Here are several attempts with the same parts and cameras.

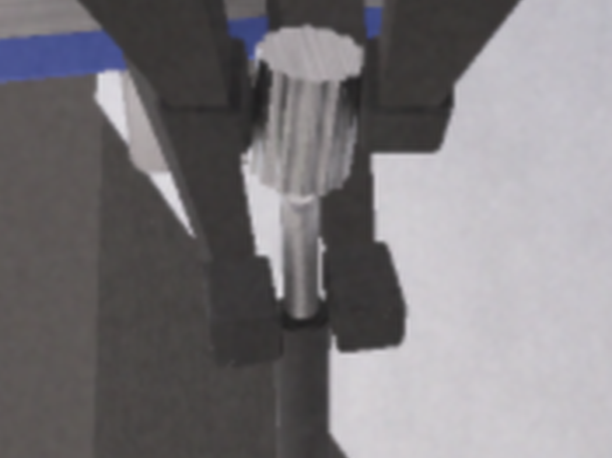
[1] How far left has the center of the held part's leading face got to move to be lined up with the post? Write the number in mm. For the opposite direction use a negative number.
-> -0.1
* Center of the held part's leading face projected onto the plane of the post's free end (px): (299, 210)

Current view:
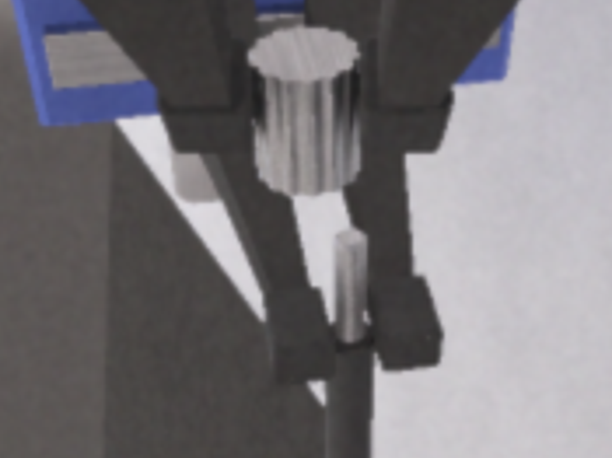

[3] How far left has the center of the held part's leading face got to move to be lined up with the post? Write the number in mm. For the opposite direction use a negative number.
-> -6.3
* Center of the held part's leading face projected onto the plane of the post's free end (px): (312, 312)
